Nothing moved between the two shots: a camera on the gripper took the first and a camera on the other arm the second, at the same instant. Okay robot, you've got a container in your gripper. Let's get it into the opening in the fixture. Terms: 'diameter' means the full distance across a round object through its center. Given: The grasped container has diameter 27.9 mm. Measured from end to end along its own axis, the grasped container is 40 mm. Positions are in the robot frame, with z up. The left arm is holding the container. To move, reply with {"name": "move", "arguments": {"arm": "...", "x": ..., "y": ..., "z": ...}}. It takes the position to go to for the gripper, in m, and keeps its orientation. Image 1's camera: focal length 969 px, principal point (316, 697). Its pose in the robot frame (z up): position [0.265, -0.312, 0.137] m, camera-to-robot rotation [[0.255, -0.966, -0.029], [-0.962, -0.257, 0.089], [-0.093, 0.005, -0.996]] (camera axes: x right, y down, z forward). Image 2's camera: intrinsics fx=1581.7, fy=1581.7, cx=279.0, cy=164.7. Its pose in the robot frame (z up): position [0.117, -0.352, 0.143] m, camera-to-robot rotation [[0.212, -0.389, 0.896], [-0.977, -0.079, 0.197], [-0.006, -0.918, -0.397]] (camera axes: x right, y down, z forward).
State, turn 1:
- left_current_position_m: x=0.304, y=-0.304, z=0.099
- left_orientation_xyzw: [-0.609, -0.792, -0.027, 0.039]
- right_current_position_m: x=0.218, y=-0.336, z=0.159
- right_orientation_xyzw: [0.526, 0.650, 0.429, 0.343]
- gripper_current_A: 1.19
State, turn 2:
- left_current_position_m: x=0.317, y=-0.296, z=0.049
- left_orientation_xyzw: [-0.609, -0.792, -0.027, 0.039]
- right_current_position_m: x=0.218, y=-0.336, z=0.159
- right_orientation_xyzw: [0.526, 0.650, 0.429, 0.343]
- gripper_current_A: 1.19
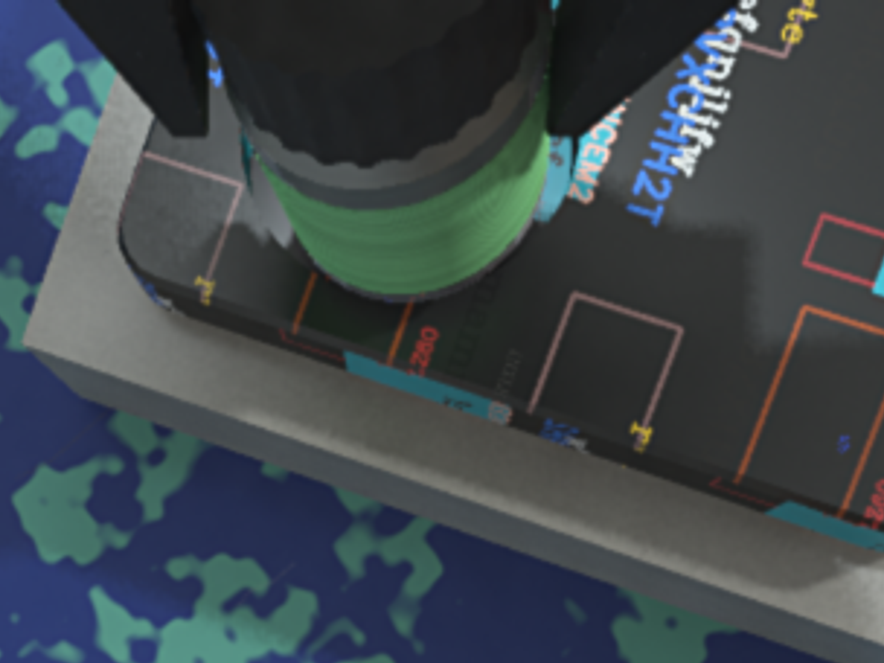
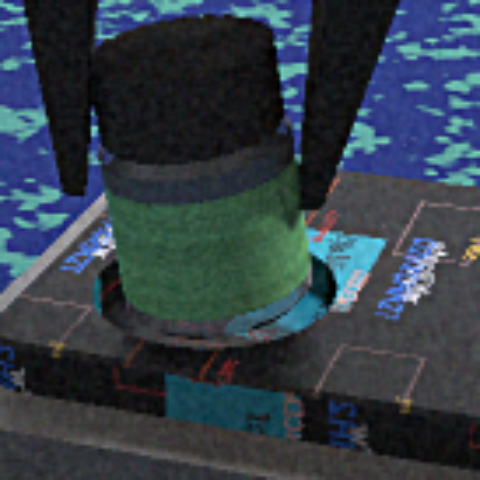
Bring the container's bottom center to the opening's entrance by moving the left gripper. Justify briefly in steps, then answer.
Now at x=0.317, y=-0.296, z=0.049
Move by x=0.006, y=0.003, z=-0.002
x: 0.317 + 0.006 = 0.323
y: -0.296 + 0.003 = -0.293
z: 0.049 - 0.002 = 0.047
So: {"name": "move", "arguments": {"arm": "left", "x": 0.323, "y": -0.293, "z": 0.047}}
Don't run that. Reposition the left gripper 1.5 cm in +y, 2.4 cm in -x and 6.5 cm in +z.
{"name": "move", "arguments": {"arm": "left", "x": 0.293, "y": -0.281, "z": 0.114}}
